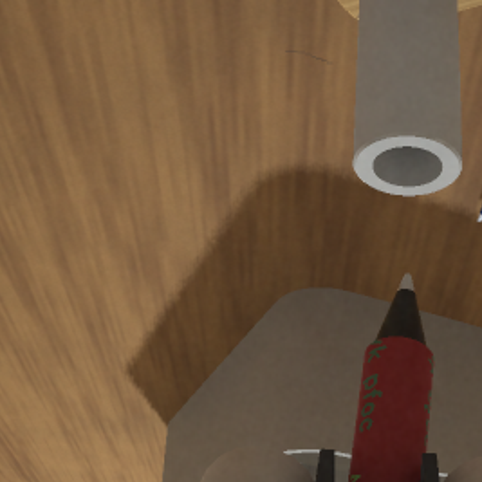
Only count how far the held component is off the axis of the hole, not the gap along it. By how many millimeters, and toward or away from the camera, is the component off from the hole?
3.2 mm toward the camera.

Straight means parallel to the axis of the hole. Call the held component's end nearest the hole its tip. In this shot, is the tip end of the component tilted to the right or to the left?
It's tilted to the right.

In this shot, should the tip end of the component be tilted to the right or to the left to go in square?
It should be tilted to the left.

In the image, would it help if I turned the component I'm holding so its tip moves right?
No

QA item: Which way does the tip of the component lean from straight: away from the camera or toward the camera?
The tip leans 11° away from the camera.
